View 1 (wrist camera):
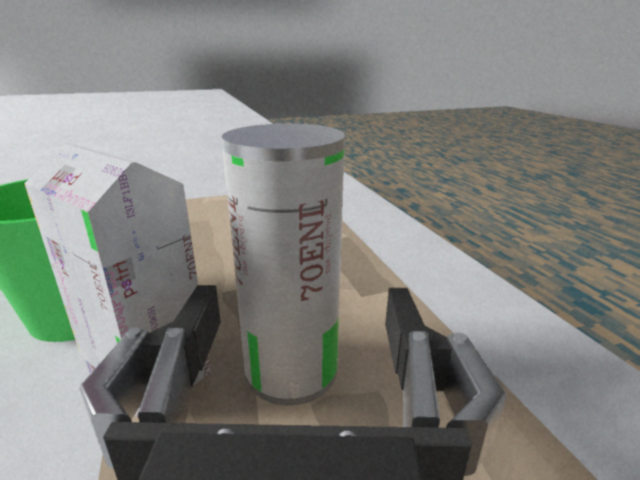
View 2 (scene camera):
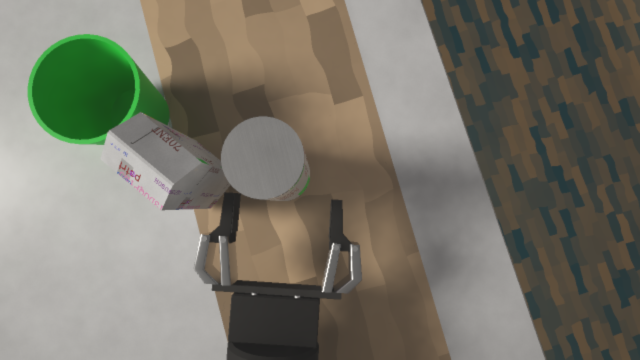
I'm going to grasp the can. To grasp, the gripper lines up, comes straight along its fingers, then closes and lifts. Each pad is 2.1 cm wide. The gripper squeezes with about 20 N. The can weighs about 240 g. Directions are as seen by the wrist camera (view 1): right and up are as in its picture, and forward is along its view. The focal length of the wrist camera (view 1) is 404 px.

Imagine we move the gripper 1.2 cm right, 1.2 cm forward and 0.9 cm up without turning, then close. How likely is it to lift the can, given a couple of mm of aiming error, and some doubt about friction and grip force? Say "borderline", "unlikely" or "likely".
unlikely

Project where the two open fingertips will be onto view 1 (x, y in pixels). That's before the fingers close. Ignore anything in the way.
(248, 282) and (407, 284)

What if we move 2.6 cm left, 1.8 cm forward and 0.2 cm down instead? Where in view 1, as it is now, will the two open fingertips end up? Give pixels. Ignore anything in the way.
(176, 302) and (329, 304)

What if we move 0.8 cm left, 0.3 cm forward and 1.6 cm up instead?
(202, 269) and (368, 271)
